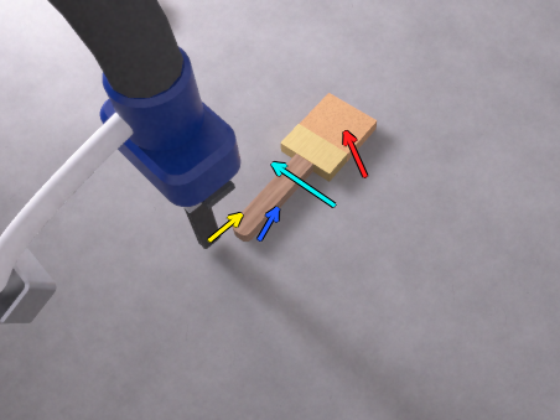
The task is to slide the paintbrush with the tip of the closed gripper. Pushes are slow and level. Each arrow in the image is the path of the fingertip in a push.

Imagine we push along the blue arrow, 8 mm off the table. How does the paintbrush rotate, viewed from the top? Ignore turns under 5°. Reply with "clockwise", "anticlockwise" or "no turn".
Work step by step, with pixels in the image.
The push goes from (259, 238) to (276, 209).
In the image, it goes mostly up.
The center of mass is at (309, 156).
The push's line passes through the center of mass.
Pushing up, through the center of mass, slides it with almost no turn.
Answer: no turn
